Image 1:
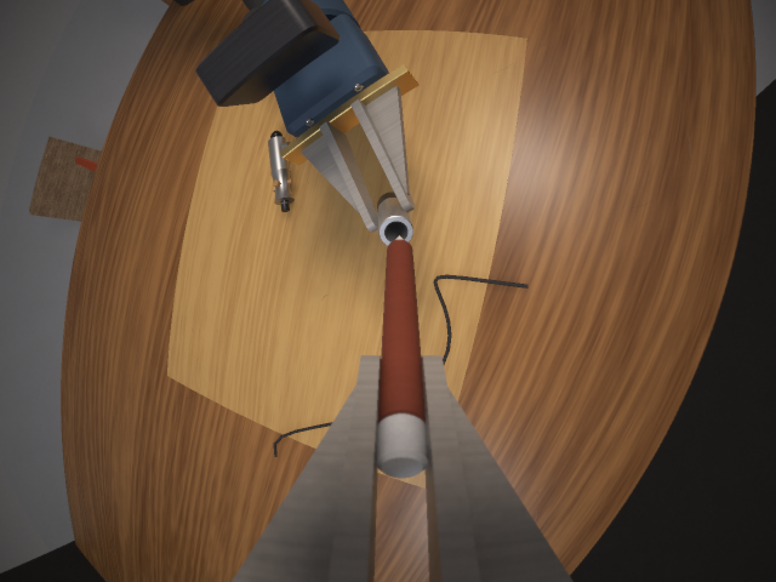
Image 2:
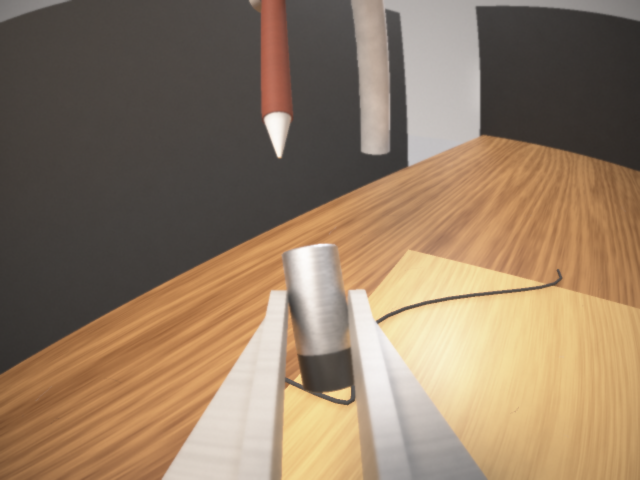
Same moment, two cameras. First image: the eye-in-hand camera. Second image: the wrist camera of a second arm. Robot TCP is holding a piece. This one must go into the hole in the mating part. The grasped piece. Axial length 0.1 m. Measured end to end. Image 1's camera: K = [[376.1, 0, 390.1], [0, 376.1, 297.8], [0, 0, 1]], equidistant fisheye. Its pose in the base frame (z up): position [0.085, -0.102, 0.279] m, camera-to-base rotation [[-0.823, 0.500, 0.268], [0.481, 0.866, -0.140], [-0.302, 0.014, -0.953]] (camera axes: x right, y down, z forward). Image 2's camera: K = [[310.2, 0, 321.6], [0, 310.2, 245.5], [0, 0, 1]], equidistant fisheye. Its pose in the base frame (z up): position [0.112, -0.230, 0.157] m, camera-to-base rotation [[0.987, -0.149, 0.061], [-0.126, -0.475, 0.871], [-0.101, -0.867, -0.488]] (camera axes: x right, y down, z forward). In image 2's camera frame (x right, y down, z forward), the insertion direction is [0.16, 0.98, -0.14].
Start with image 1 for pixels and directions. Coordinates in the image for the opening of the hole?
[396, 232]
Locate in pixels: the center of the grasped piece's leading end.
[399, 237]
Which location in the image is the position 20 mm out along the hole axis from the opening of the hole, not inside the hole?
[399, 250]
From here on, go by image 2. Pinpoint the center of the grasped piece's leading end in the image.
[279, 157]
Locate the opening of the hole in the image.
[309, 249]
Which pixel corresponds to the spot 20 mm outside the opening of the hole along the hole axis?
[299, 184]
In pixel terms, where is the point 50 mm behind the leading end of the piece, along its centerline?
[274, 34]
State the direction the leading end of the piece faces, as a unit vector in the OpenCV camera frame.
[0.10, 0.99, -0.11]
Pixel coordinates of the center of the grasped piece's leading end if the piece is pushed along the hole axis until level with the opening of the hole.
[292, 248]
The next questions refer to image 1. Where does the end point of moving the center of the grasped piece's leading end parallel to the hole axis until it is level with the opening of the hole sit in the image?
[395, 214]
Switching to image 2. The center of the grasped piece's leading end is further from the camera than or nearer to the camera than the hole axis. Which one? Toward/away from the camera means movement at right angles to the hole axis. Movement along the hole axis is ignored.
Nearer
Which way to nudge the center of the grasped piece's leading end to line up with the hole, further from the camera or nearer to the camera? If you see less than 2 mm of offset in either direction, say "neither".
Further
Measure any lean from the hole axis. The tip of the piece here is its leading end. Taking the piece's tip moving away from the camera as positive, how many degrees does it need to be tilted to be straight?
-2°
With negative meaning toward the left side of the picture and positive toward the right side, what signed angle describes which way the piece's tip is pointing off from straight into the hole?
-3°
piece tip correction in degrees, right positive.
3
